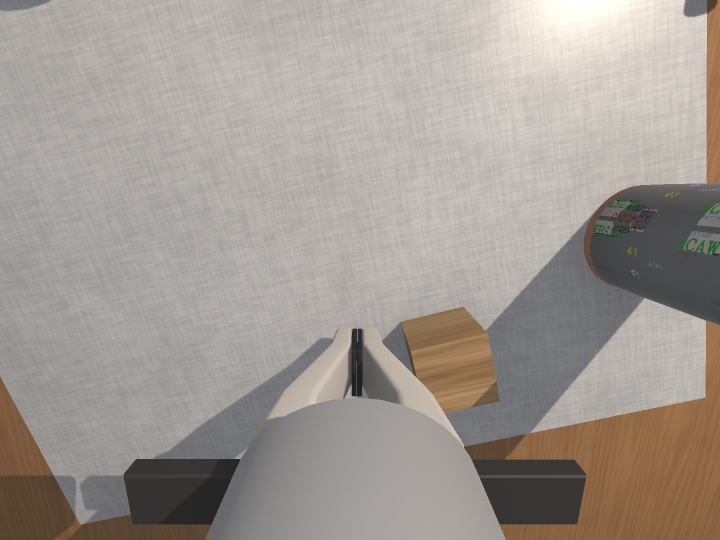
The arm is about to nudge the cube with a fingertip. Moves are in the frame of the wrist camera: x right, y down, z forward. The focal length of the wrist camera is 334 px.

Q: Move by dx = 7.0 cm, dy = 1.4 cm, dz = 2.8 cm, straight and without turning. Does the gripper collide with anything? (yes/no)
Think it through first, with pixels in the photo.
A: Path of the gripper's tip: (357, 348) to (474, 361)
Height above the table: 1.3 cm to -1.1 cm
After 1.0 cm, a finger hits the cube at (411, 355).
Answer: yes

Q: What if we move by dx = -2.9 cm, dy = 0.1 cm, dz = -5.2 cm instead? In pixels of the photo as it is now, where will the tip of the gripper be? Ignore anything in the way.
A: (274, 387)

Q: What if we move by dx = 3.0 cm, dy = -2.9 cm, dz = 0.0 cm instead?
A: (416, 292)
